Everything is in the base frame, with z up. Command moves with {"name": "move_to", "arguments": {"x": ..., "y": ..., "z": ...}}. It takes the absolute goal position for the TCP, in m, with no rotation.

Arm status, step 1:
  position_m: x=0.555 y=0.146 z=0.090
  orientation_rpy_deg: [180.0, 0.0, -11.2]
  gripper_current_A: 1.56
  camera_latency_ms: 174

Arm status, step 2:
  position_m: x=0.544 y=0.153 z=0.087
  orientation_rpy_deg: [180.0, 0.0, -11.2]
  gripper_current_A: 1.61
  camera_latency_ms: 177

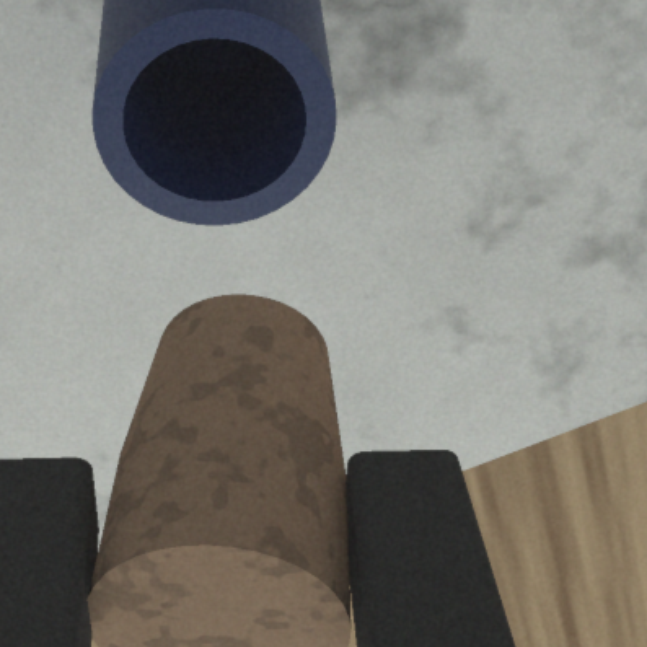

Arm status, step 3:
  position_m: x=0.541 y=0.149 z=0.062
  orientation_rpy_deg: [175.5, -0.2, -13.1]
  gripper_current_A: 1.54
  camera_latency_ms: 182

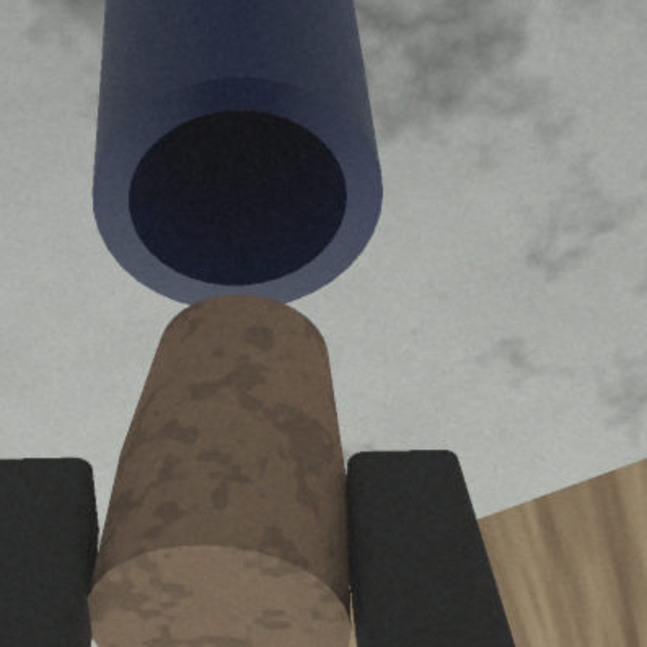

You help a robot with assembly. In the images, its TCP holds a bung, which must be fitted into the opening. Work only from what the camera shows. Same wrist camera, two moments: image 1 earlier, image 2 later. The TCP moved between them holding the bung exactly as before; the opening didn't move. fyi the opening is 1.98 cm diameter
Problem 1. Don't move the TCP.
{"name": "move_to", "arguments": {"x": 0.541, "y": 0.149, "z": 0.062}}

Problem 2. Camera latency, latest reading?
182 ms
